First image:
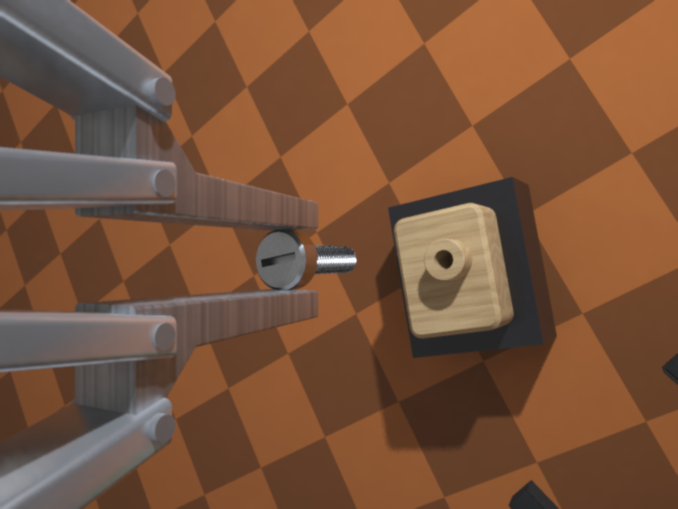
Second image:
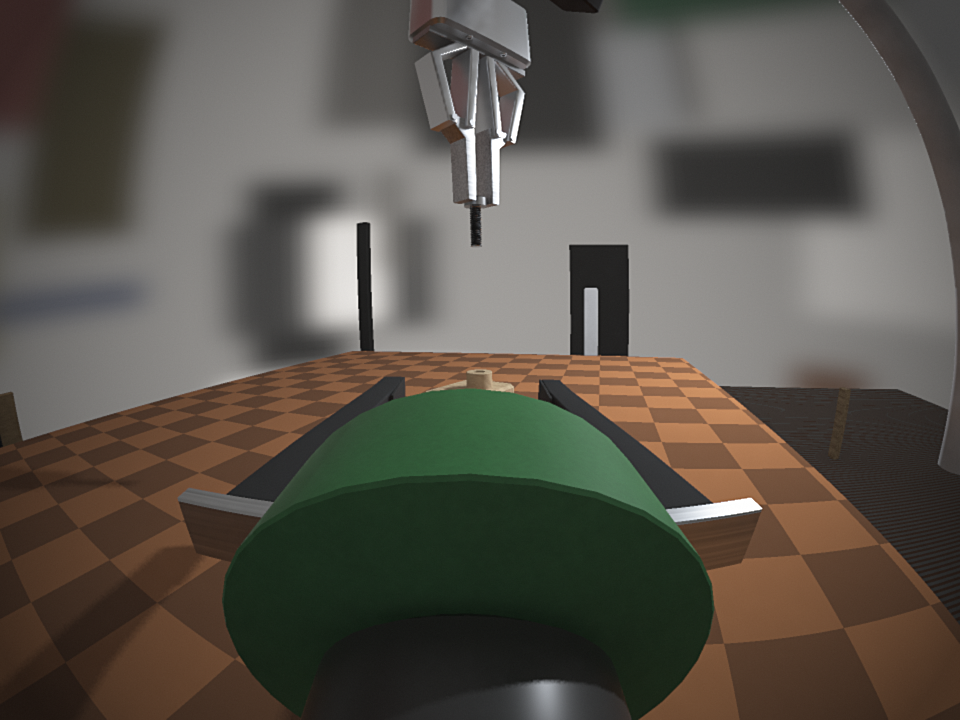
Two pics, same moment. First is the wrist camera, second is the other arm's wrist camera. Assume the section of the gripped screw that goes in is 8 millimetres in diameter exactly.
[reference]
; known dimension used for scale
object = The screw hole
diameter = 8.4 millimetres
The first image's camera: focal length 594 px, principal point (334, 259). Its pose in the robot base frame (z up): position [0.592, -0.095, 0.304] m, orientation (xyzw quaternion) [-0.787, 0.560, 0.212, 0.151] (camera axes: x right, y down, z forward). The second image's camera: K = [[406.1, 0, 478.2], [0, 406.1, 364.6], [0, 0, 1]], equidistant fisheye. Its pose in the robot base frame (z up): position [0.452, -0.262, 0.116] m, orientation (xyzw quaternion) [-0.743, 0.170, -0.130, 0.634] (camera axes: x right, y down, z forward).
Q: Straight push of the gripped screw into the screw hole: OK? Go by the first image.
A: Yes. It's lined up and straight, so guide it straight in.
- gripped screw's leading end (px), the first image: (345, 259)
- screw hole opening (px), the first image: (443, 259)
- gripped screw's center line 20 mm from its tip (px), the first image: (308, 259)
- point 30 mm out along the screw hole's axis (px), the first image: (415, 259)
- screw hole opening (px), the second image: (479, 371)
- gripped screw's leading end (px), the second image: (476, 246)
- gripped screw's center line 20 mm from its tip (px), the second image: (475, 217)
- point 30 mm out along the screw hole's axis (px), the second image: (478, 327)
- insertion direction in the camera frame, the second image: [0.02, 0.99, 0.16]
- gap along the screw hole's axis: 84.0 mm
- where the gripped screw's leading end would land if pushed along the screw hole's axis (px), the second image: (479, 371)
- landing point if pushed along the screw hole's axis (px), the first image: (443, 259)
